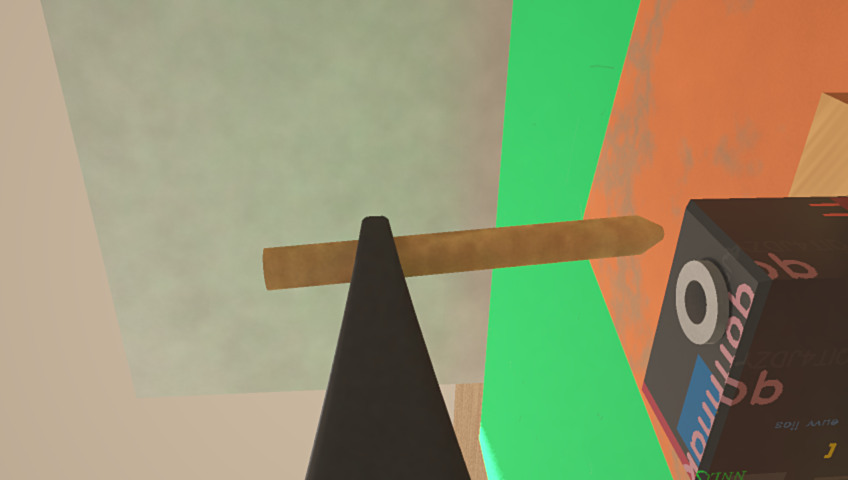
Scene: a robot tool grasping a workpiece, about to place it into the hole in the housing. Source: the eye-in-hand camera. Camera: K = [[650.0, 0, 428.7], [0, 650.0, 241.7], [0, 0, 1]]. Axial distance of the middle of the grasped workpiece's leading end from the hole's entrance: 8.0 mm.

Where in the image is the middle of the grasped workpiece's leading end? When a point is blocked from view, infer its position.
(660, 232)

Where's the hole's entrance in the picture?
(695, 302)

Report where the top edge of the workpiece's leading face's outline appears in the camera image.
(659, 225)

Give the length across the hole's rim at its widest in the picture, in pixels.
45 px

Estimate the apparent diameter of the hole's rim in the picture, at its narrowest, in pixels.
22 px

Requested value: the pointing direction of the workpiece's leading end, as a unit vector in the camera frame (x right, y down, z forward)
[0.99, -0.09, 0.12]

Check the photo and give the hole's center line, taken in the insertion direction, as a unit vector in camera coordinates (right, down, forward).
[1.00, -0.02, 0.09]

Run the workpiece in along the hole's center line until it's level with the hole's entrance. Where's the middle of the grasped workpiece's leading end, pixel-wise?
(700, 231)

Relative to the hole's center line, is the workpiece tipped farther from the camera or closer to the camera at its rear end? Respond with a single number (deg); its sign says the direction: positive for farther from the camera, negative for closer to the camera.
-1.3

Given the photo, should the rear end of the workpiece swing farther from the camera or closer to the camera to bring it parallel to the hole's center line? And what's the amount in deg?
farther, 1.3°

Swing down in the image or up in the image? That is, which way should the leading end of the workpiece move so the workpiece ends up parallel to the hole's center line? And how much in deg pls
down, 3.8°

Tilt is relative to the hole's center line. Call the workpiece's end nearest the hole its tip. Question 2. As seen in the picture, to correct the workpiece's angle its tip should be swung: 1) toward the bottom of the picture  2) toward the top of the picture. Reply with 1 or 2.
1

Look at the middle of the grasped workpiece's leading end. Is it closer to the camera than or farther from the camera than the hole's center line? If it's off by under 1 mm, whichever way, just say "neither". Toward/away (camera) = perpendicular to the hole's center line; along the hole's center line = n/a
closer
